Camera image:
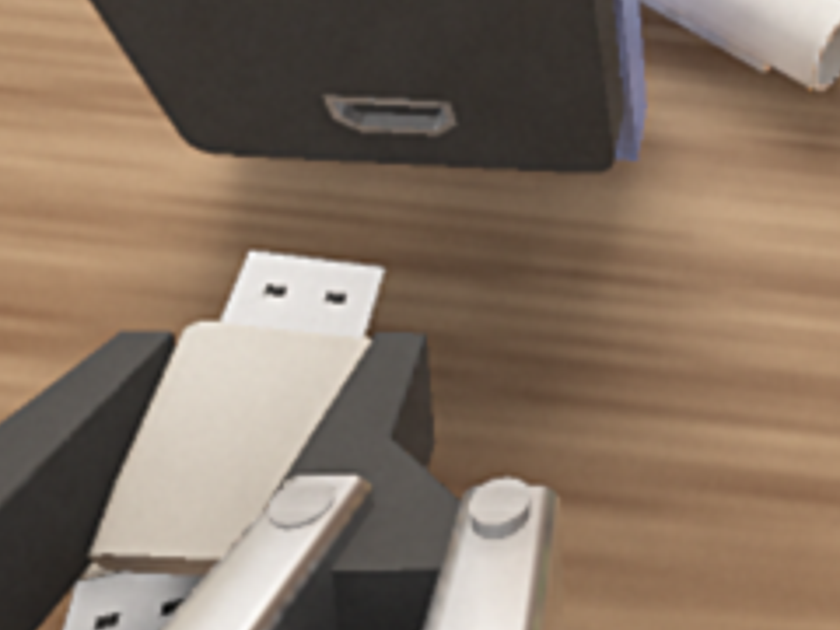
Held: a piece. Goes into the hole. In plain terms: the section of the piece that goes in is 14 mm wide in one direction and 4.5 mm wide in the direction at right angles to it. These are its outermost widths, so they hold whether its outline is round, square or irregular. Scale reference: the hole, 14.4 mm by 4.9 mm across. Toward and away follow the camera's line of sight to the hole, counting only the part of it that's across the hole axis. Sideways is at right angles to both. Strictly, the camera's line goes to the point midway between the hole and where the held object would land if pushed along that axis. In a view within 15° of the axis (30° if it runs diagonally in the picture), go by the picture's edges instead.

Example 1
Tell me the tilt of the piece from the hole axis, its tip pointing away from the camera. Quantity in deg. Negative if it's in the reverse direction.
-2
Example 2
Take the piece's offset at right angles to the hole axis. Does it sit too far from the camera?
No.
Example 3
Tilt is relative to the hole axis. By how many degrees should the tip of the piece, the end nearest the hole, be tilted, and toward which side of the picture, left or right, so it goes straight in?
3° to the right
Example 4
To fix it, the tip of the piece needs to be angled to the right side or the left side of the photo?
It needs to be angled to the right side.
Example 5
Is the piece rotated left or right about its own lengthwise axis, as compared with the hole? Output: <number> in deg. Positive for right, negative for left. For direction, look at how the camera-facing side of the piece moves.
15
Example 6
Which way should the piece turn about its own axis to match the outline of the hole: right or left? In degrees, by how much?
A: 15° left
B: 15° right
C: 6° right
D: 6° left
A
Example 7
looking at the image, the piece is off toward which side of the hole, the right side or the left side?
the left side
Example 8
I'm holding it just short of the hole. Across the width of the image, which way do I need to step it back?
To the right.
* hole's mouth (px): (393, 116)
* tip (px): (319, 267)
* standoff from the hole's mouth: 24.3 mm
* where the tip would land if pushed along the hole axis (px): (389, 104)
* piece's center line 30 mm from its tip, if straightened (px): (194, 560)
